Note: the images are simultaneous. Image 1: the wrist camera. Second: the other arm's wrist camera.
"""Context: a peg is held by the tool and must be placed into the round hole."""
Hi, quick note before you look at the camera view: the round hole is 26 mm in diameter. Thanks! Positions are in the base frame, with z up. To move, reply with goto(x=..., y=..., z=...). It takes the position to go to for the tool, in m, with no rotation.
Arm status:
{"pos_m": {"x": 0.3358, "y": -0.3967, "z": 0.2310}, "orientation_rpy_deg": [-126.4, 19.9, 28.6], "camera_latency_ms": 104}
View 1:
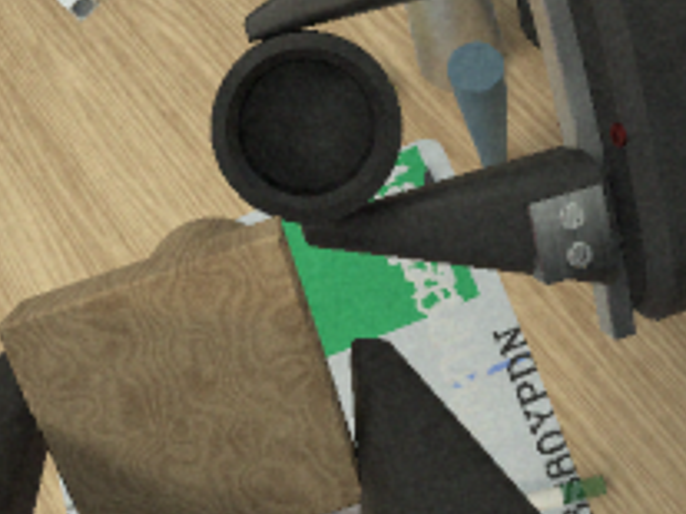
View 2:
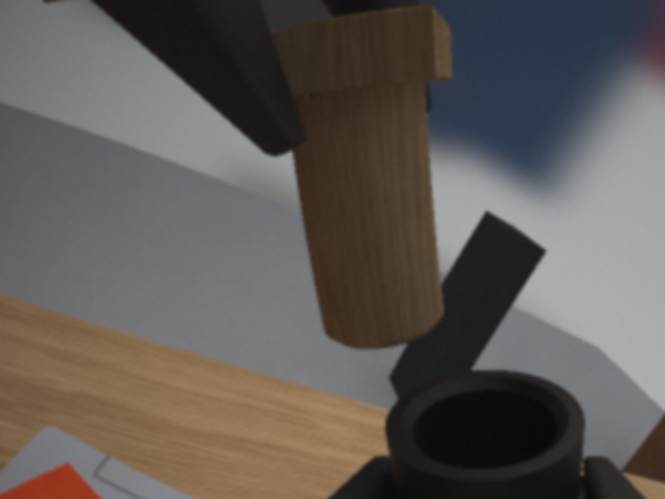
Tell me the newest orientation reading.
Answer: [-126.4, 19.9, 28.6]

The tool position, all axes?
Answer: {"x": 0.3358, "y": -0.3967, "z": 0.2310}
